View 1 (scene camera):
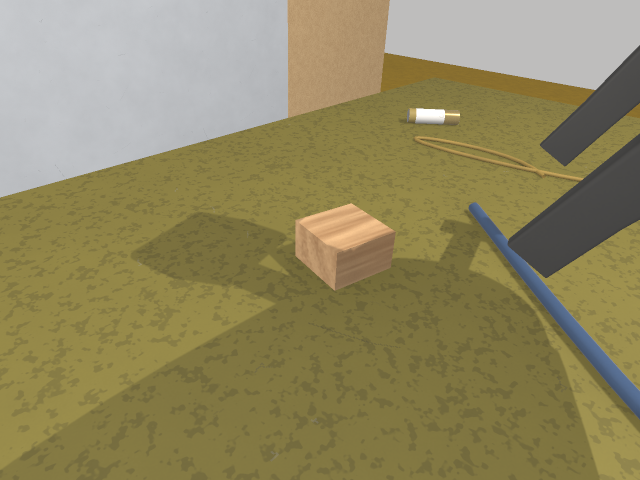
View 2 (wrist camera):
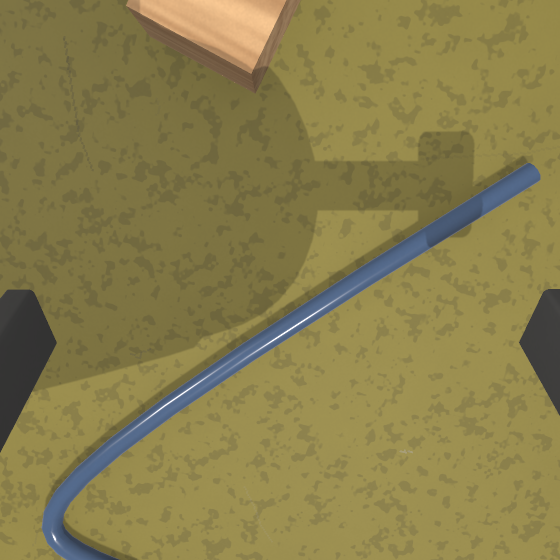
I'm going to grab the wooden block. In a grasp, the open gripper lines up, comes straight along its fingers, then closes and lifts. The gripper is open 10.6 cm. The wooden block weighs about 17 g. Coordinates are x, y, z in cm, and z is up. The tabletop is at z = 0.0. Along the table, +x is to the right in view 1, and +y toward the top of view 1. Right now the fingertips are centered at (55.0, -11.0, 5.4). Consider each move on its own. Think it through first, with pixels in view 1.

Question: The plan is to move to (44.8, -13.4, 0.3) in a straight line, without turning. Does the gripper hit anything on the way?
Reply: Path of the gripper's tip: (543, 195) to (302, 316)
Height above the table: 5.4 cm to 0.3 cm
After 9.5 cm, a finger hits the wooden block at (376, 230).
Answer: Yes

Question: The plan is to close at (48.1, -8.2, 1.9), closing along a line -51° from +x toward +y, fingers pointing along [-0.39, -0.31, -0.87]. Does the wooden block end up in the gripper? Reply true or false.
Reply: Open fingertips: (306, 190) and (450, 275)
Their height above the table: 1.9 cm
Way in: clear.
The fingers overlap it by 0.6 cm from their tips.
Width at the pads: 3.6 cm
Once gripped, the pads press on it about 5° from head-on.
Weight: about 17 g
Center of mass: (343, 244)
The pads can hold that.
Answer: true

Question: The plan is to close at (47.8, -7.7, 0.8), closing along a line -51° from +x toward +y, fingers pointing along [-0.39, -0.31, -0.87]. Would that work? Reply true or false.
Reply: Open fingertips: (301, 202) and (437, 288)
Their height above the table: 0.8 cm
Way in: clear.
The fingers overlap it by 1.5 cm from their tips.
Width at the pads: 3.6 cm
Once gripped, the pads press on it head-on.
Weight: about 17 g
Center of mass: (343, 244)
The pads can hold that.
Answer: true
